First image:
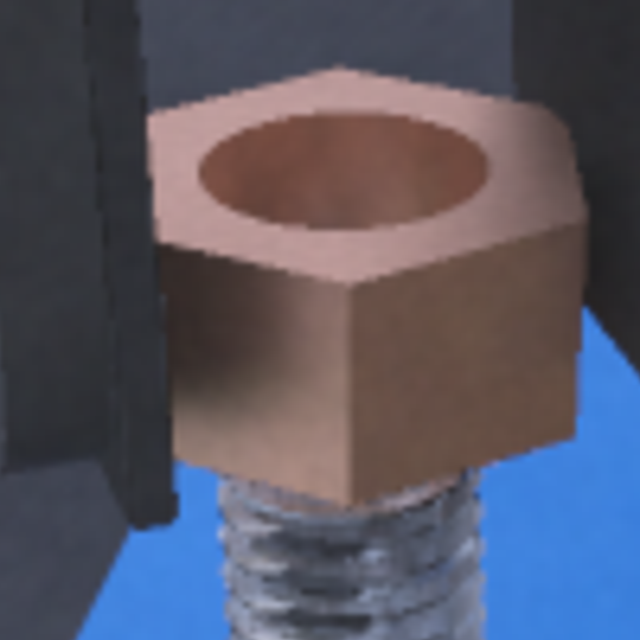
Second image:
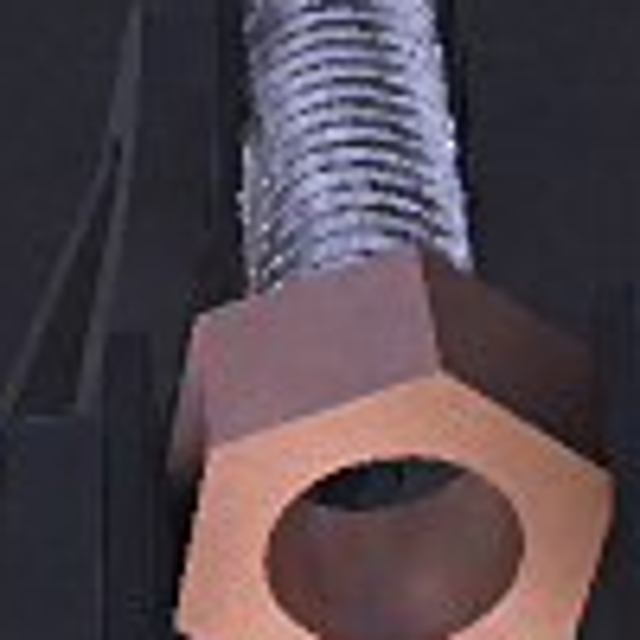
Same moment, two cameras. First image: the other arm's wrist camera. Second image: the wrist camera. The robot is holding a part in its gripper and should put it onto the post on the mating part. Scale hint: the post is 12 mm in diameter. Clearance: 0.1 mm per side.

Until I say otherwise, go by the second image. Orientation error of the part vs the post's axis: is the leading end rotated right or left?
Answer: Left

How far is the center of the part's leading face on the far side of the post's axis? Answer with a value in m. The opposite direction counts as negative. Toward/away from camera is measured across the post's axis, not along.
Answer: 0.0001

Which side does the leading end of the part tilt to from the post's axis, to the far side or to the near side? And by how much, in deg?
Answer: 0.0 degrees
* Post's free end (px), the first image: x=346, y=443
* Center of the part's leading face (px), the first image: x=343, y=386
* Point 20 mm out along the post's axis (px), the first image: x=325, y=12
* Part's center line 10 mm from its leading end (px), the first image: x=343, y=173
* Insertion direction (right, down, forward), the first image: [0.10, 0.82, 0.56]
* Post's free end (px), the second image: x=368, y=379
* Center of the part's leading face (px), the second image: x=370, y=417
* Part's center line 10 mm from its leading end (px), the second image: x=393, y=552
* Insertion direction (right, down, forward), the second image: [0.01, -0.63, 0.78]
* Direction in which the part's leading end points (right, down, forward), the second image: [-0.04, -0.62, 0.78]
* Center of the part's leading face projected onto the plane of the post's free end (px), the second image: x=367, y=380
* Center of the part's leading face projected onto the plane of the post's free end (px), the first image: x=345, y=444
